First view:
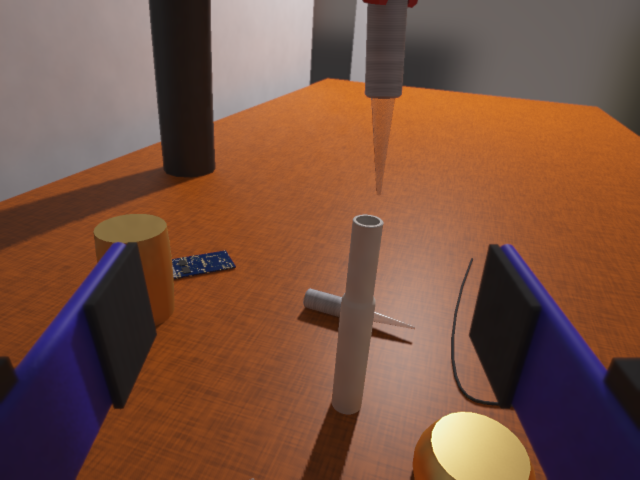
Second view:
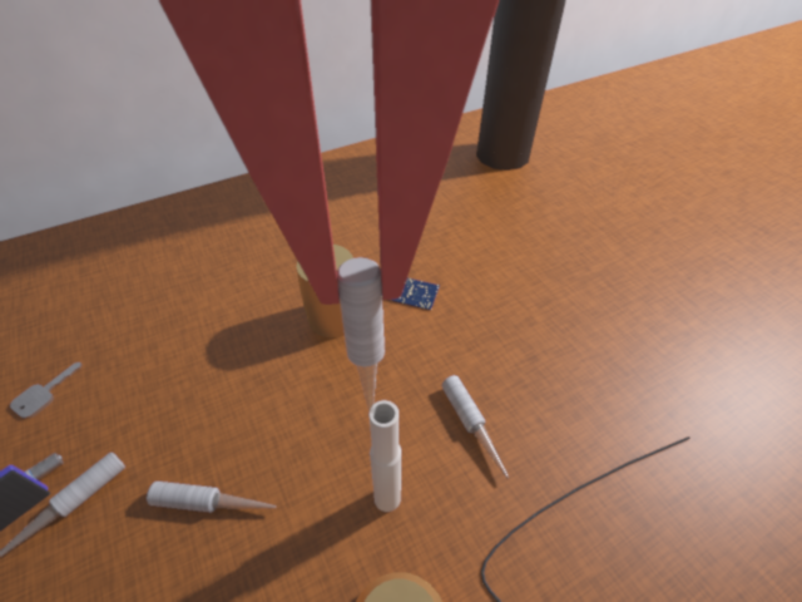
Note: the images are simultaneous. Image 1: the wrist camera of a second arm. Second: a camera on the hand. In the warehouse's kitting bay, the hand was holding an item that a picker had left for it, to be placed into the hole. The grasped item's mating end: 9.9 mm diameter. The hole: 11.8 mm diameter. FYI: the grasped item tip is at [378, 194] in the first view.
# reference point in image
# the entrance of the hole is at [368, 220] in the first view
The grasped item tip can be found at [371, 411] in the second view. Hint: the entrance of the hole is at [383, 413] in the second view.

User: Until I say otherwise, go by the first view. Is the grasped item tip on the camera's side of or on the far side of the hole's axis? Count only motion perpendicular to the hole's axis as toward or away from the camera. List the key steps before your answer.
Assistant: The first view: tip at [378, 194], hole at [368, 220]
The second view: tip at [371, 411], hole at [383, 413]
Let g be the gap along the axis, d the offset away from the first view's camera, and s the offset to the right in the first view
s ≈ 3.4 mm
In the first view it looks 12.1 mm out along the axis: 0.92 g + 0.4 d = 12.1
In the second view it looks -6.0 mm across the axis (right is positive): 0.83 d + 0.56 s = -6.0
Solving: g = 17.3 mm, d = -9.5 mm
=> camera's side
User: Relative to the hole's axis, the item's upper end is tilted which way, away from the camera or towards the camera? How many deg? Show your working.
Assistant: If it were straight, the item would be seen about 70° from end-on
It's seen about 72° from end-on
Its upper end leans 72 - 70 = 2° away from the camera, so its tip points towards the camera
=> away, 2°
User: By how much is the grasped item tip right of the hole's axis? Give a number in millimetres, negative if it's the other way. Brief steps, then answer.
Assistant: Tip at [378, 194], hole at [368, 220]
Gap along the axis ≈ 17.5 mm
Pushed straight in, it lands at [374, 229]
Its miss has a component of 7.2 px right
Scale that way ≈ 2.1 px/mm
Offset = 7.2 / 2.1 = 3.4 mm
=> +3.4
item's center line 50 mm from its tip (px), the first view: [384, 77]
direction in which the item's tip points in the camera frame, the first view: [0.01, 0.92, 0.40]
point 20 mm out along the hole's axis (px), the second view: [382, 393]
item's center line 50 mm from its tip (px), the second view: [364, 341]
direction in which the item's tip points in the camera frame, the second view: [0.01, 0.73, 0.69]
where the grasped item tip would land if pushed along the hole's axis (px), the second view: [372, 428]
